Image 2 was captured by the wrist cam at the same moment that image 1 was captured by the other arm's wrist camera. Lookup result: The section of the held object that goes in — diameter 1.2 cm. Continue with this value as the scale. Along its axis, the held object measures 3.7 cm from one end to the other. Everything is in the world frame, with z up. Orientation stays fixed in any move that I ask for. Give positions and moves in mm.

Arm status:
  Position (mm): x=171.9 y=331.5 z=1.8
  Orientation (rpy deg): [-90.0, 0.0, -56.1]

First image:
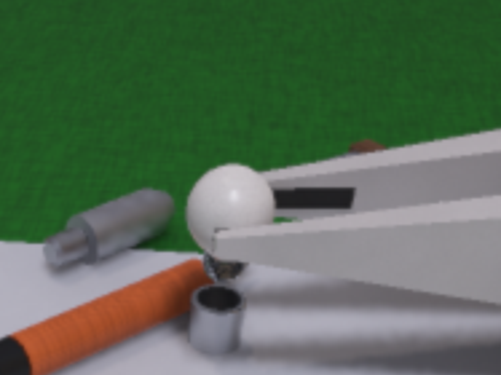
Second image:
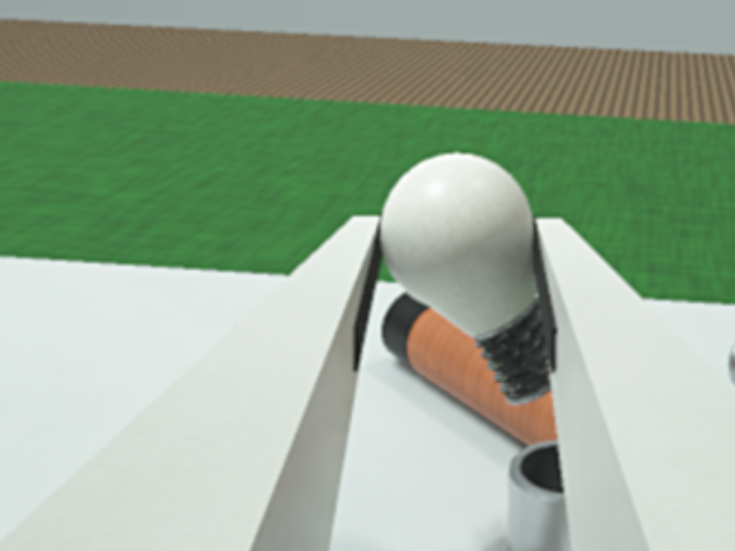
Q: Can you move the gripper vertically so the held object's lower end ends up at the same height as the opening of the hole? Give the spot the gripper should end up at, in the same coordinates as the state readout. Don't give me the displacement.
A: x=171.9 y=331.5 z=-11.3
